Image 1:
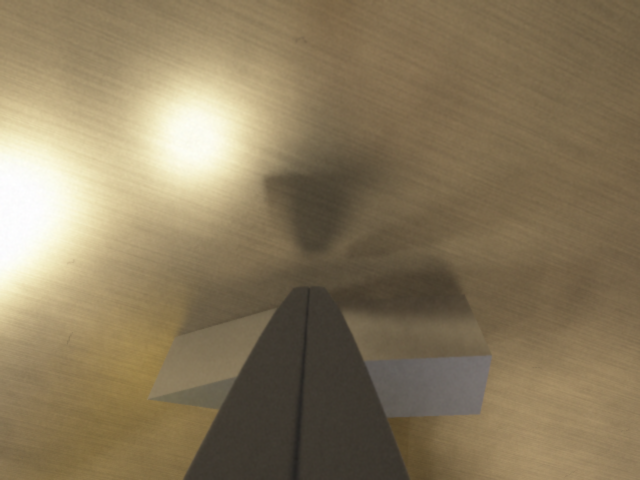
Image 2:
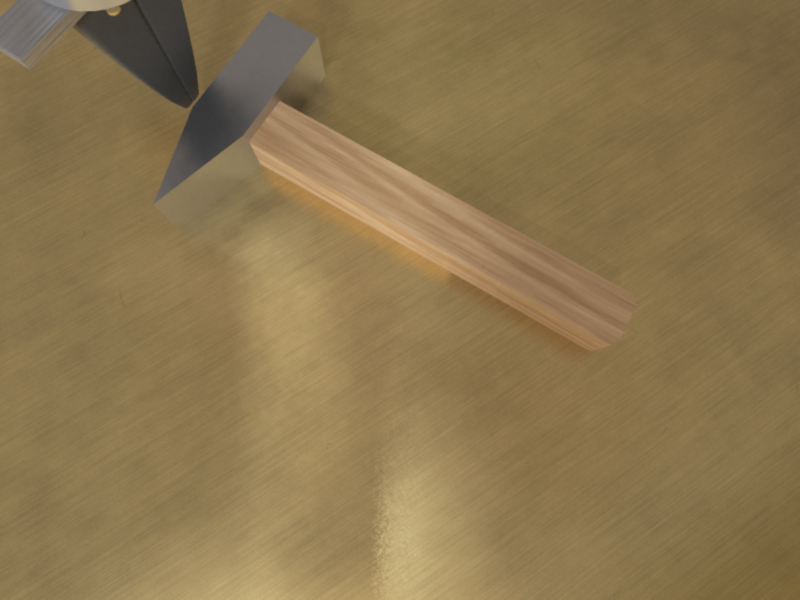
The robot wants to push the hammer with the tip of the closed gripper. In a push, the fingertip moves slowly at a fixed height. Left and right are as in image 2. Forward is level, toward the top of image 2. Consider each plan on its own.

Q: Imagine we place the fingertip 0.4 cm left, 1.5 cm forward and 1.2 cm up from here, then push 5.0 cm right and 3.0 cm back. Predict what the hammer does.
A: It slides along with almost no turn.

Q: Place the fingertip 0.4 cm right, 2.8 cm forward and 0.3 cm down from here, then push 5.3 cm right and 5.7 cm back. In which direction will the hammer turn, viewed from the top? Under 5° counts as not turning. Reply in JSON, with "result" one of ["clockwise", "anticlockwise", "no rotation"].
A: {"result": "no rotation"}

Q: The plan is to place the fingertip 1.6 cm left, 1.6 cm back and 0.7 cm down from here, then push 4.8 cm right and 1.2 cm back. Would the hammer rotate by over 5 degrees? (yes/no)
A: yes

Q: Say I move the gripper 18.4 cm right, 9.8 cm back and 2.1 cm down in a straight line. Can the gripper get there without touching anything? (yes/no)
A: no

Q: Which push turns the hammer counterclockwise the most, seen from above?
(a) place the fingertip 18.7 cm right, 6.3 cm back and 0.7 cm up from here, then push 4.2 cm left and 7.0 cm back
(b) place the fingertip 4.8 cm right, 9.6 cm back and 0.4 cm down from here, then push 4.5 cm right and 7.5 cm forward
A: (b)

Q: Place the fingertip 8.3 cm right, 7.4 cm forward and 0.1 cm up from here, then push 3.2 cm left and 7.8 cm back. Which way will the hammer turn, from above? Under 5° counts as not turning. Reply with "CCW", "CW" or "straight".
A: straight

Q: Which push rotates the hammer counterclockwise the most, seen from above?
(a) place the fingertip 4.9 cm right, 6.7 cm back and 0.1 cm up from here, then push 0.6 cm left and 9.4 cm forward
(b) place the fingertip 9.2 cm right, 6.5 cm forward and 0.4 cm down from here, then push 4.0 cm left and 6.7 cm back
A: (a)
